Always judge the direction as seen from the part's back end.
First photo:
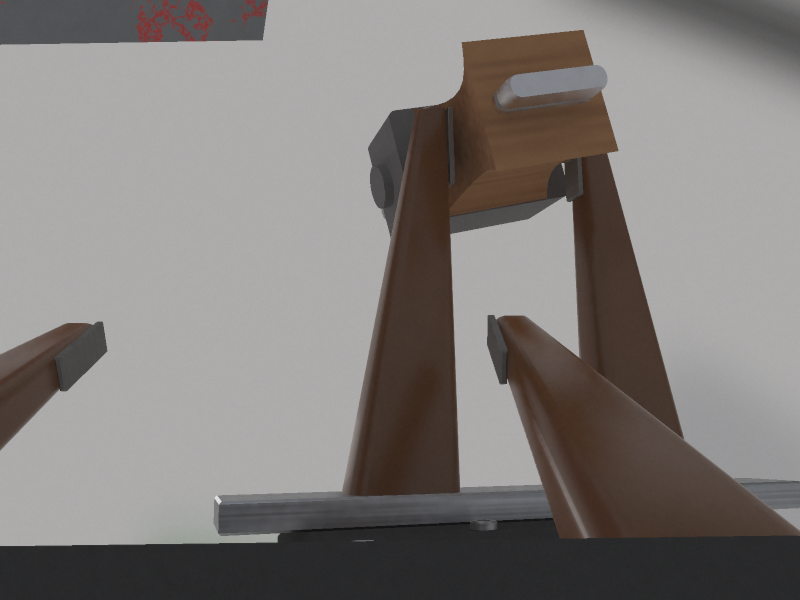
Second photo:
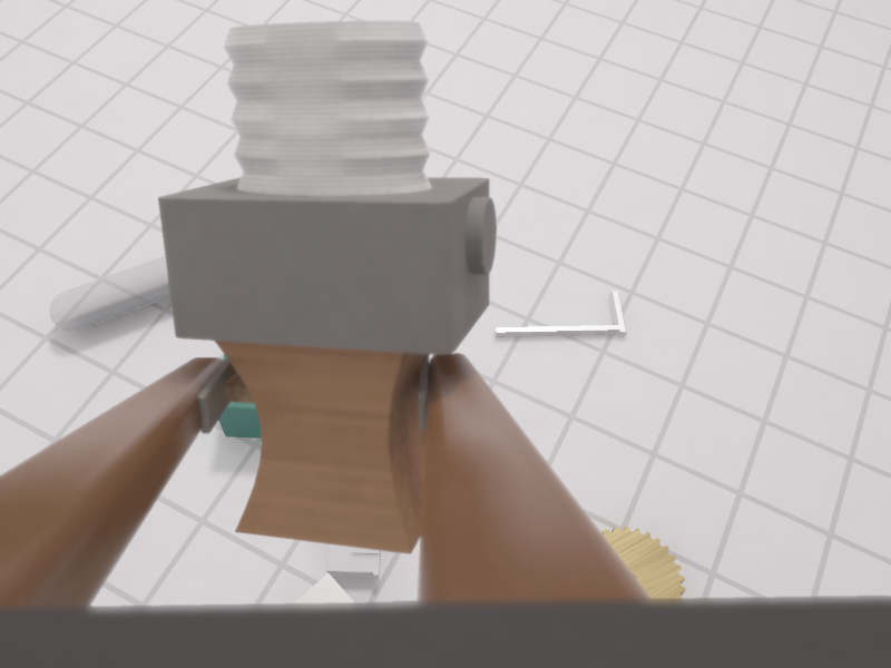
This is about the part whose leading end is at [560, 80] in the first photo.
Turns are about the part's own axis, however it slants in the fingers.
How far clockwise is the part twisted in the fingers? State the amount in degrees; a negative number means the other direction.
14.1
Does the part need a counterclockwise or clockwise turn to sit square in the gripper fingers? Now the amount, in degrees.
14.1° counterclockwise
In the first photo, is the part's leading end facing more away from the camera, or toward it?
toward
